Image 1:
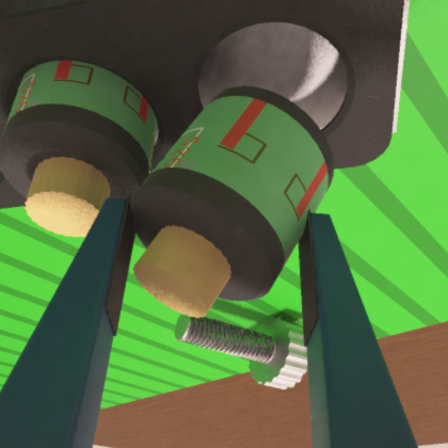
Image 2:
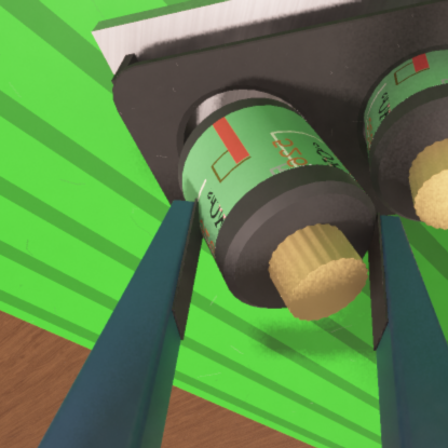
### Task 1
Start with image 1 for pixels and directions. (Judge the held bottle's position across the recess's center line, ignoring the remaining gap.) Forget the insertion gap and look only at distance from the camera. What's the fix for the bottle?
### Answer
Move it toward the camera.

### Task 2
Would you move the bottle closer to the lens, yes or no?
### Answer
Yes

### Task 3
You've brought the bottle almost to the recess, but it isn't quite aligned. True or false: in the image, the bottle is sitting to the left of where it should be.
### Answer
True

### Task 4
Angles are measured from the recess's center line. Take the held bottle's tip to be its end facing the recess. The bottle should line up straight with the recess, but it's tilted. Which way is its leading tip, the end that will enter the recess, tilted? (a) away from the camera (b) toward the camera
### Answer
a

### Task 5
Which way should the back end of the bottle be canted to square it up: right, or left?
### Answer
It should be canted right.
